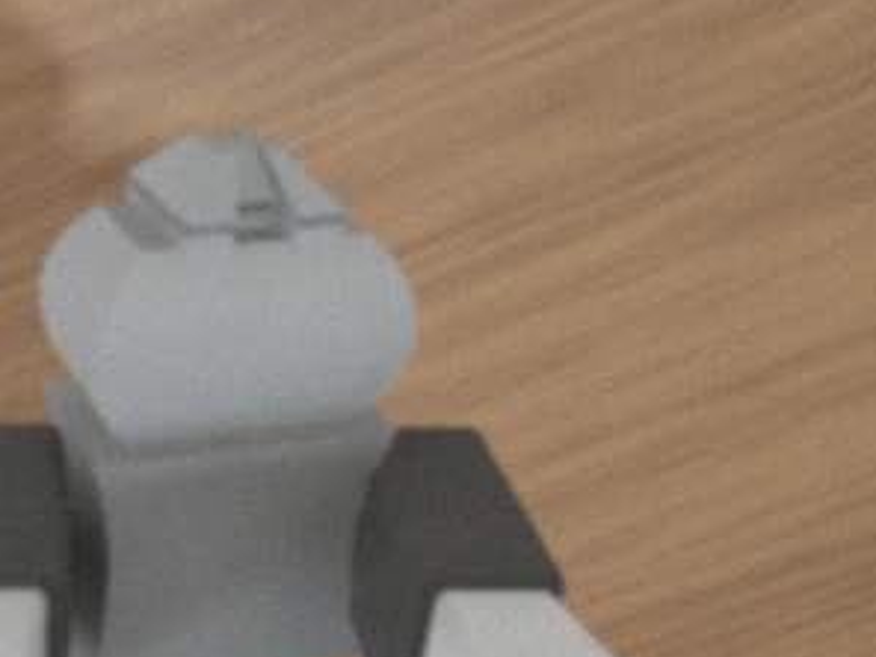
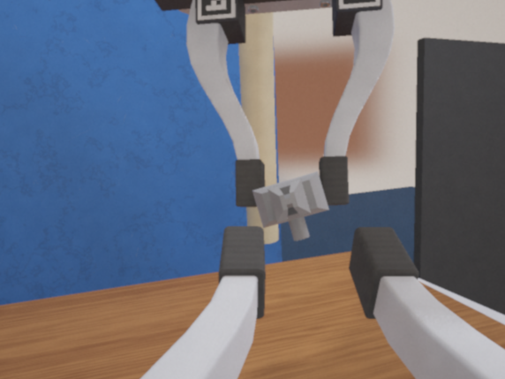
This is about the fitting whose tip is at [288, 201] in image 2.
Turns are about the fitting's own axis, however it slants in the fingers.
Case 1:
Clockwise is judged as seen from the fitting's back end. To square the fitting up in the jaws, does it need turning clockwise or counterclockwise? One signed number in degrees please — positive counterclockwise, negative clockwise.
15

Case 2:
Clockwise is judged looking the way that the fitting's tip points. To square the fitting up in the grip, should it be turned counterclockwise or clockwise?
counterclockwise
